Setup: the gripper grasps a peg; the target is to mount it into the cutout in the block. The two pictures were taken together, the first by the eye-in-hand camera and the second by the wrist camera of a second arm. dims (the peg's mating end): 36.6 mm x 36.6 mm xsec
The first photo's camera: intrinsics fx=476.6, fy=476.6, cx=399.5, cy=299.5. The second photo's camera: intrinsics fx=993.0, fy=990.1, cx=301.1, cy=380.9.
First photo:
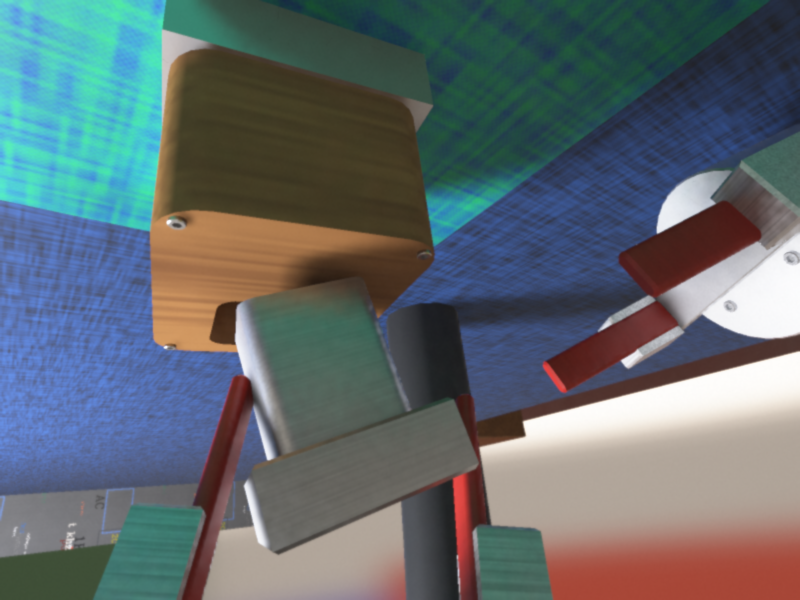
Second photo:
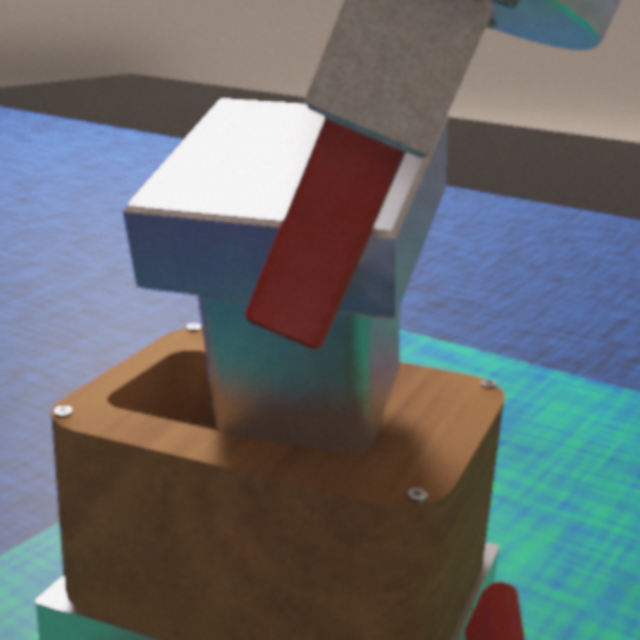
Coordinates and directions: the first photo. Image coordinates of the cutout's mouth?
(273, 327)

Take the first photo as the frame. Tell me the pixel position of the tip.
(297, 311)

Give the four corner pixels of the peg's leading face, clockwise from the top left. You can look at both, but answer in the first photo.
(237, 300), (366, 274), (341, 319), (235, 345)

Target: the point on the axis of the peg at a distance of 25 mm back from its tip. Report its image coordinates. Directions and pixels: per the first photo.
(321, 389)

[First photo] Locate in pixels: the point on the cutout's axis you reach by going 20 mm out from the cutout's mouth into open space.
(274, 382)

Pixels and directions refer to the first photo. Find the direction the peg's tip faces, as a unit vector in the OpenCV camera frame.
[-0.35, -0.89, 0.29]

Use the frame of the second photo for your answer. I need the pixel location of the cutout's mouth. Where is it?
(212, 388)

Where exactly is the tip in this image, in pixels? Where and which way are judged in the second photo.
(310, 392)

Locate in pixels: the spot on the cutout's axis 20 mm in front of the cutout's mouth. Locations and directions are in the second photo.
(212, 311)

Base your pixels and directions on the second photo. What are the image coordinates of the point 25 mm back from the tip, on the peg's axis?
(304, 303)

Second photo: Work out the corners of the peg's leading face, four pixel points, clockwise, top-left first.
(260, 338), (403, 357), (368, 456), (208, 431)

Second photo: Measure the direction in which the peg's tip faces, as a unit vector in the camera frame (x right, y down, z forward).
[0.05, 0.79, 0.62]

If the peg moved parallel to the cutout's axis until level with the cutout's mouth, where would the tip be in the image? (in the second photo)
(309, 412)

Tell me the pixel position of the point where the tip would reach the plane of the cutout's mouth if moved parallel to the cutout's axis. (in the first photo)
(297, 296)

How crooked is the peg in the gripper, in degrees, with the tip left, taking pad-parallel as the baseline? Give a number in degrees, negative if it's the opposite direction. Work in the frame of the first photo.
24

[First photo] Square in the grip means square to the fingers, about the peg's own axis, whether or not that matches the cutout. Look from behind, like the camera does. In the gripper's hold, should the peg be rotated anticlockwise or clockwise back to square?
It should be rotated anticlockwise by 13 degrees.

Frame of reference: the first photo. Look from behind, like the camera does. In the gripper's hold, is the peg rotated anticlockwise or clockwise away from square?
It's rotated clockwise by 13 degrees.

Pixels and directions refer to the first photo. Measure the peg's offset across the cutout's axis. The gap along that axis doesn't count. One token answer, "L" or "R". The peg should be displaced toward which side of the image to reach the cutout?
L

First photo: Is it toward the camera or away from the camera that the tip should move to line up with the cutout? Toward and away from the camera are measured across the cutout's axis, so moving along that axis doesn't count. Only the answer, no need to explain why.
Away

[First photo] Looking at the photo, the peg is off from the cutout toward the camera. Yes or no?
Yes

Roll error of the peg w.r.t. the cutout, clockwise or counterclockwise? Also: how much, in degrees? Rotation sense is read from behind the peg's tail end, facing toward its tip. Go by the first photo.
Counterclockwise, 6°

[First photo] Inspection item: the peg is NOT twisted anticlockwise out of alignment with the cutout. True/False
False

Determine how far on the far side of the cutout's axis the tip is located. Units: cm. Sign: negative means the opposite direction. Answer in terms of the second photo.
-1.29

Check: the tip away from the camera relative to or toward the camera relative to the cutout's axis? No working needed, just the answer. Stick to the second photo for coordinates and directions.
Toward
